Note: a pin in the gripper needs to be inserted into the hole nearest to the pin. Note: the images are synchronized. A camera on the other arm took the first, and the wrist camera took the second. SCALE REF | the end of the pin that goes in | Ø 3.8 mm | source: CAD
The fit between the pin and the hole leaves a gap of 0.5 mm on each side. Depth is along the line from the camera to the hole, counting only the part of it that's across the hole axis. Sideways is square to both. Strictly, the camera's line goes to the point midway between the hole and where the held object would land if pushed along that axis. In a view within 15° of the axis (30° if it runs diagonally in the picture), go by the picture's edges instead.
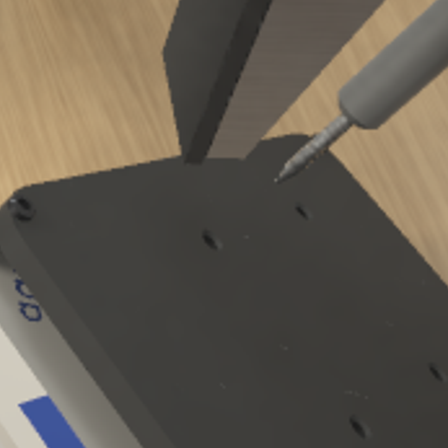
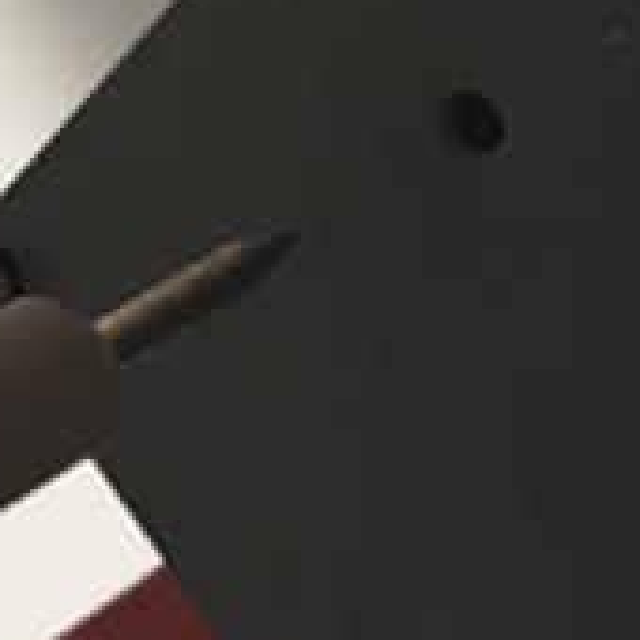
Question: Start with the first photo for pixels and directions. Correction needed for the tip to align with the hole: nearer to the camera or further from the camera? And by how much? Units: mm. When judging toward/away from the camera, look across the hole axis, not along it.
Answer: 0 mm
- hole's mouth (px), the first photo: (212, 240)
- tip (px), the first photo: (275, 183)
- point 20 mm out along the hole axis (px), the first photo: (270, 187)
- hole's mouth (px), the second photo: (471, 128)
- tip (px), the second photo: (296, 234)
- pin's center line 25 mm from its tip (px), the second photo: (64, 372)
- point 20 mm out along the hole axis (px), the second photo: (308, 226)
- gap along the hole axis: 22 mm
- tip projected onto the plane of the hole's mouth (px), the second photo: (472, 128)
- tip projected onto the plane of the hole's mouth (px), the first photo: (212, 240)
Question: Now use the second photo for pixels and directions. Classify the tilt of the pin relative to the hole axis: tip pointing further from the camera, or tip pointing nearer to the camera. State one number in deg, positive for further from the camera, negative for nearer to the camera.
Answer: 0
